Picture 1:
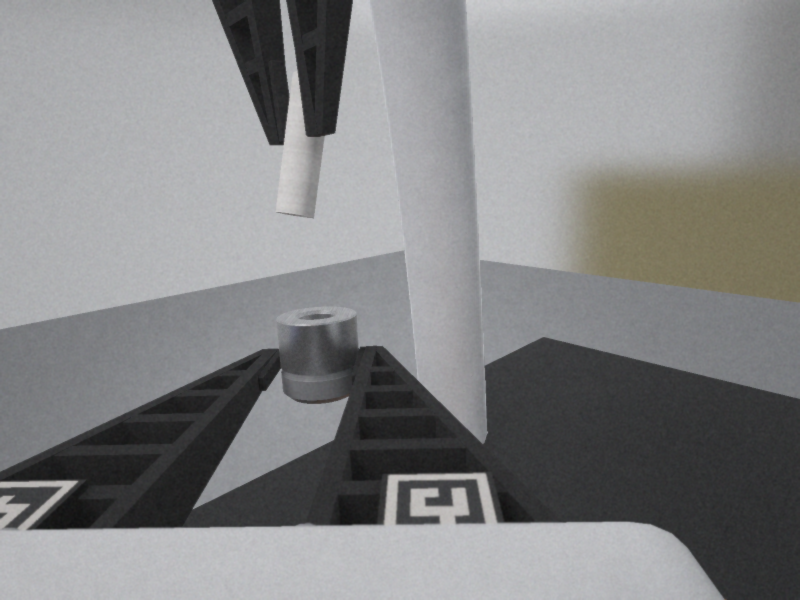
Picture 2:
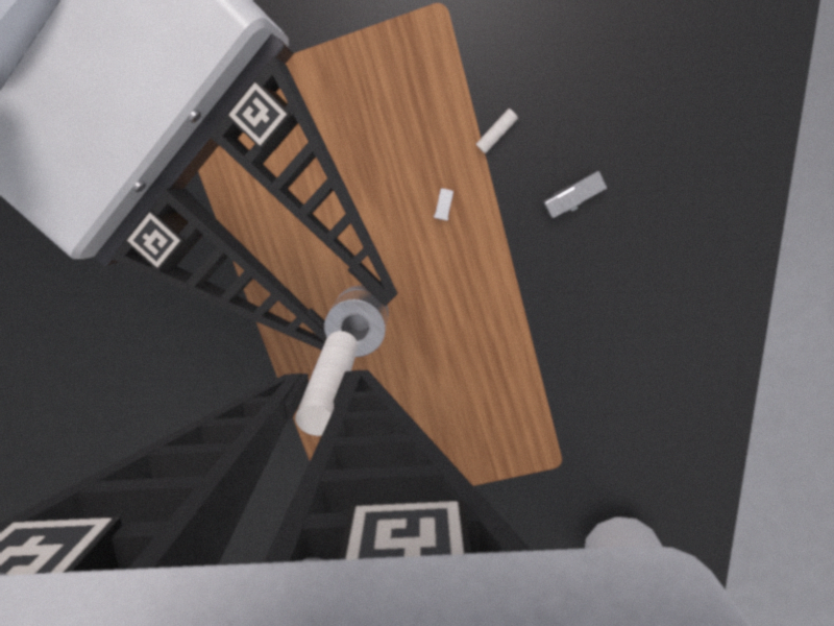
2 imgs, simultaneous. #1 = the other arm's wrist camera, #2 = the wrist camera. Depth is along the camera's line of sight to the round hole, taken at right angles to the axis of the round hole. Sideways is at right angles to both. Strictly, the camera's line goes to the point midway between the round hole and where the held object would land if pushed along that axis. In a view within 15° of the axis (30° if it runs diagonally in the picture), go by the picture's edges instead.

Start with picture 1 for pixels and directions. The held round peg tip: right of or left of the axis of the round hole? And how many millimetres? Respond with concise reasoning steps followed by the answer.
Tip at [294, 215], round hole at [316, 314]
Gap along the axis ≈ 29.3 mm
Pushed straight in, it lands at [303, 317]
Its miss has a component of 13.8 px left
Scale that way ≈ 3.47 px/mm
Offset = 13.8 / 3.47 = 4.0 mm
Answer: Left, 4.0 mm
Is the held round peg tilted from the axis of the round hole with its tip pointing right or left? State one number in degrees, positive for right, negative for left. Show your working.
Tip at [294, 215]
20 mm back along its center line: [304, 142]
If it were straight, that would be at [288, 140]
The difference has a component of 15.3 px right
At about 3.74 px/mm, that's 15.3 / 3.74 = 4.1 mm
Its tail end leans asin(4.1 / 20) = 12° that way, so its tip points left
Answer: -12
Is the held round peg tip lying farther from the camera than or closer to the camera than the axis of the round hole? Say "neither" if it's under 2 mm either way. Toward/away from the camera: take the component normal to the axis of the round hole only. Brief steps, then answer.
Picture 1: tip at [294, 215], round hole at [316, 314]
Picture 2: tip at [341, 344], round hole at [354, 329]
Let g be the gap along the axis, d the offset away from picture 1's camera, and s the offset to the right in picture 1
s ≈ -4.0 mm
In picture 1 it looks 28.1 mm out along the axis: 0.98 g + 0.21 d = 28.1
In picture 2 it looks -1.9 mm across the axis (right is positive): 0.99 d - 0.15 s = -1.9
Solving: g = 29.2 mm, d = -2.5 mm
Answer: Closer
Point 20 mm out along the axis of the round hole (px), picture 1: [311, 247]
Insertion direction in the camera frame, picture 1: [0.04, 0.98, 0.20]
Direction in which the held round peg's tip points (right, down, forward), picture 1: [-0.15, 0.99, 0.09]
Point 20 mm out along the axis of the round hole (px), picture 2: [346, 347]
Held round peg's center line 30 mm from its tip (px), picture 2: [321, 403]
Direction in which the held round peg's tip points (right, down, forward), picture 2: [0.07, -0.49, 0.87]
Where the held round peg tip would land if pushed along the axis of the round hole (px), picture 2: [353, 317]
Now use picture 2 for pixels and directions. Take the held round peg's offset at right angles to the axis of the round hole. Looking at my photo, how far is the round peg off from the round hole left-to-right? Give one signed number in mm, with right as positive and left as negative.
-2.0 mm
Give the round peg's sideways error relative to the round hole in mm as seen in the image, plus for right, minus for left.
-2.0 mm
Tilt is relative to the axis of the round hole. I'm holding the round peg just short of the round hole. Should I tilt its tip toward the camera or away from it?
Away from the camera.
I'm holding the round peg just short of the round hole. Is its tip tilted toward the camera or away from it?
Toward the camera.
